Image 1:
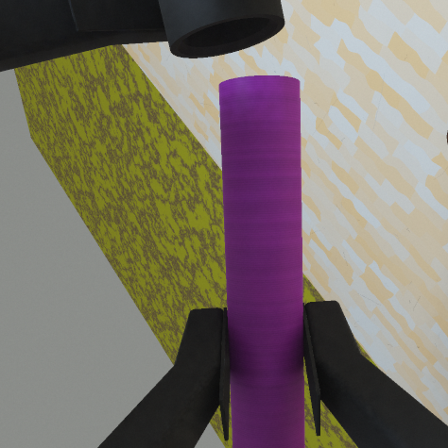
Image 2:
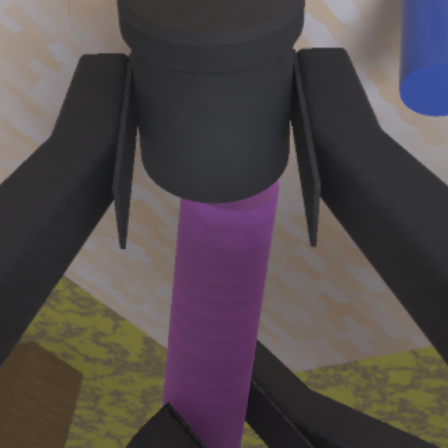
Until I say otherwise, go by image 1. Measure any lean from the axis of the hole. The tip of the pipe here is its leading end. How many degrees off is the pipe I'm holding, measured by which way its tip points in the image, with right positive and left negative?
11°
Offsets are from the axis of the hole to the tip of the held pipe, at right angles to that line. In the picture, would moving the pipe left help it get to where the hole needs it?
Yes
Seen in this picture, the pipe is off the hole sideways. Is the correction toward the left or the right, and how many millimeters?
Toward the left, 5 mm
